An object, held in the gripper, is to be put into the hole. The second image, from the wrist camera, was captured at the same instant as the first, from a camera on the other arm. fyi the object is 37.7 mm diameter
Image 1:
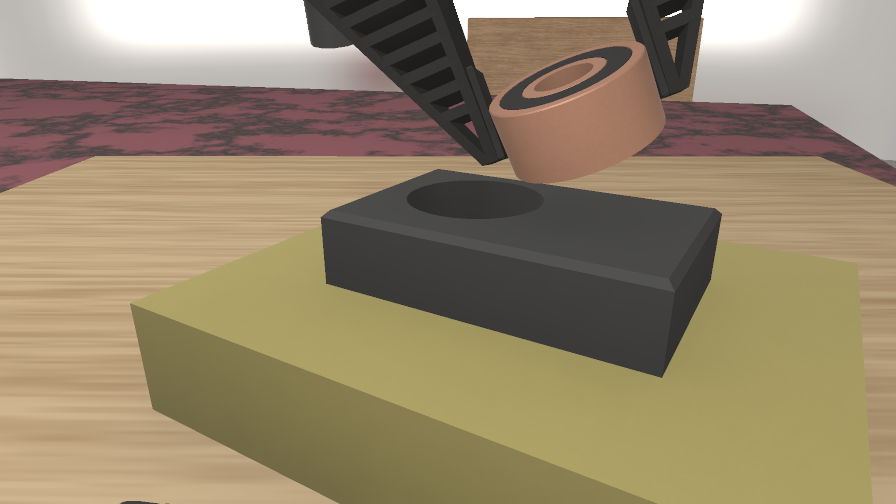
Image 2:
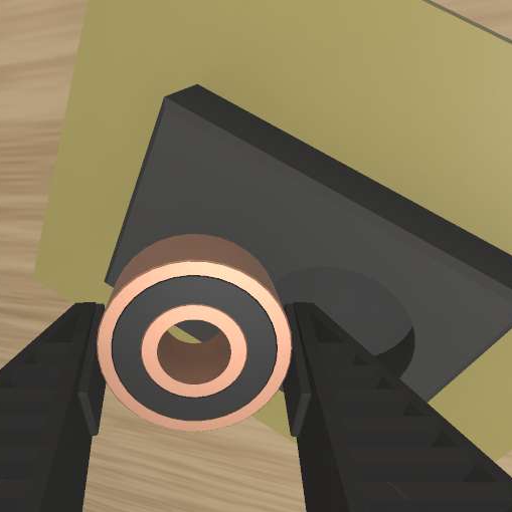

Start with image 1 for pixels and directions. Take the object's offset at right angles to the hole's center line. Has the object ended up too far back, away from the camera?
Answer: No
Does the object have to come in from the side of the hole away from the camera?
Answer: No
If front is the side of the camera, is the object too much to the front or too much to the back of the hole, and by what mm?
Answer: Too much to the front, 10.5 mm.
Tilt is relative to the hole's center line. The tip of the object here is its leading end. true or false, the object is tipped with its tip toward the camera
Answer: false
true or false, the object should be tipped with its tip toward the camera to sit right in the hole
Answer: true
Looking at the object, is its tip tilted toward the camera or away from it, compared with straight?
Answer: away
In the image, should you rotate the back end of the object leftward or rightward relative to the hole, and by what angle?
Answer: Rightward, 23°
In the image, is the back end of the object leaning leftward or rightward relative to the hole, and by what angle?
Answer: Leftward, 23°
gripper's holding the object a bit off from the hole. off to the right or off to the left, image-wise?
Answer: to the right
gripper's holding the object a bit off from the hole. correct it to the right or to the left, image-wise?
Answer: to the left
